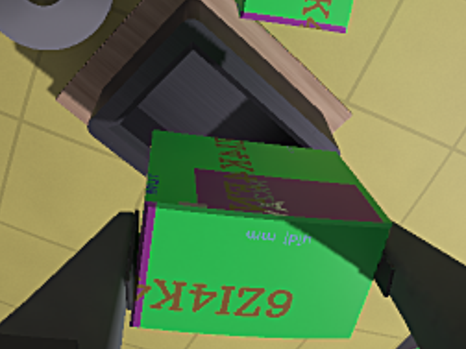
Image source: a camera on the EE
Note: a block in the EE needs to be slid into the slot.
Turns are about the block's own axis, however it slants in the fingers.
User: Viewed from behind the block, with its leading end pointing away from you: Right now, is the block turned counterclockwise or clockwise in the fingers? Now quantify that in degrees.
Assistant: 8° clockwise
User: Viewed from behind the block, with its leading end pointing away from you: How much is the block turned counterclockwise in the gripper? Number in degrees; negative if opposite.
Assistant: -8
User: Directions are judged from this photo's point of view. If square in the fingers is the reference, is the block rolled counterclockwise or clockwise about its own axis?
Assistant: Clockwise
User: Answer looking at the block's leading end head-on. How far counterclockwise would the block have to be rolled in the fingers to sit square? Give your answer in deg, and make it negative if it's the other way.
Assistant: -8
